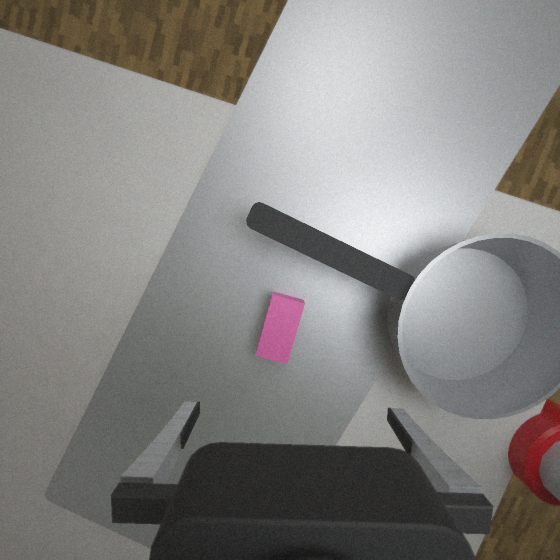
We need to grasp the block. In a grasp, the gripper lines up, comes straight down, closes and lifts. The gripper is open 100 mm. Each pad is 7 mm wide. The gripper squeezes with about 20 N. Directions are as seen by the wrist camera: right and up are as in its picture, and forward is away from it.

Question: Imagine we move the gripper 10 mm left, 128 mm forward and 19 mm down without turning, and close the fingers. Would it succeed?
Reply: No.

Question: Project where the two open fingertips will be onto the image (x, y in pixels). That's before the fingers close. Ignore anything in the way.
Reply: (225, 369) and (328, 372)
